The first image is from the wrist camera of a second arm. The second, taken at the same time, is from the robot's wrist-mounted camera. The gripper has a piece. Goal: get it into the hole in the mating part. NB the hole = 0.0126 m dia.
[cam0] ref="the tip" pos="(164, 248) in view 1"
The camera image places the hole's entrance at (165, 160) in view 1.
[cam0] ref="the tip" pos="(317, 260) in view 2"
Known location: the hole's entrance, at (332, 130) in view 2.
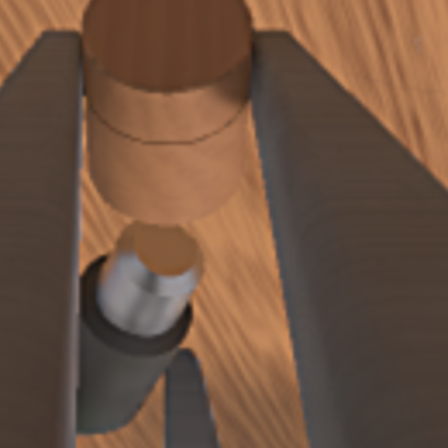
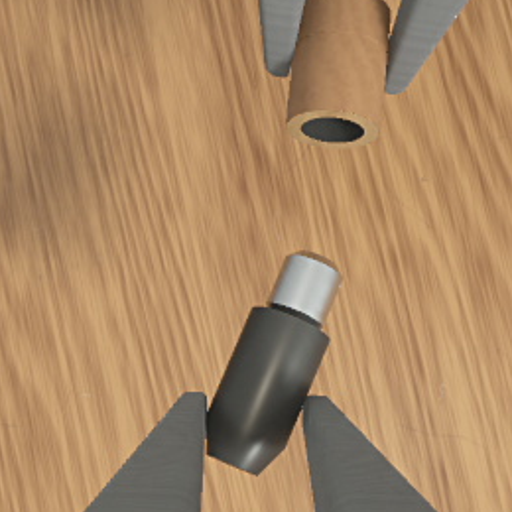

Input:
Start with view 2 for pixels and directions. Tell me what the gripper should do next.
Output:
Tilt the piece's rear end 17° right and 2° away from the camera, pivoting on its tip. Shift the piece 4 mm toward the camera. Then slide it straight in.
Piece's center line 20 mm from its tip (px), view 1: (122, 324)
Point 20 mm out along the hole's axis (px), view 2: (322, 230)
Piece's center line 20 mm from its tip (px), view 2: (279, 352)
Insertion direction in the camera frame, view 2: [0.10, -0.99, 0.06]
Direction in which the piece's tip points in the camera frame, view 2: [0.39, -0.92, 0.07]
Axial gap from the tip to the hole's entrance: 25 mm
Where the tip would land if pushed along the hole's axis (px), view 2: (329, 138)
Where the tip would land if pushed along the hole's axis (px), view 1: (166, 132)
